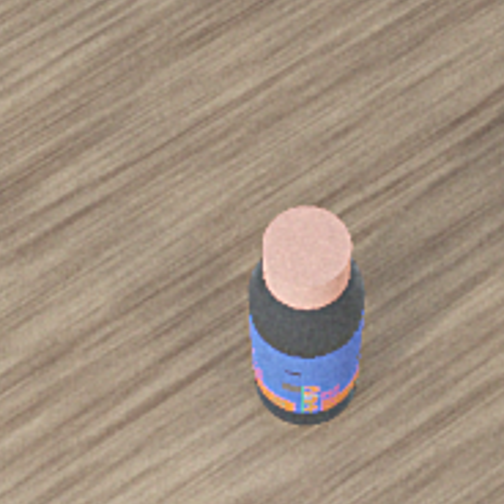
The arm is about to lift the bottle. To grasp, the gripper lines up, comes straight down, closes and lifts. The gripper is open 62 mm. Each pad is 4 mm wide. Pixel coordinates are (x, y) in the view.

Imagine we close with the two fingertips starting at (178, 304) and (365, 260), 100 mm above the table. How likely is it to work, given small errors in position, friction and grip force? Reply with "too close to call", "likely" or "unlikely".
too close to call
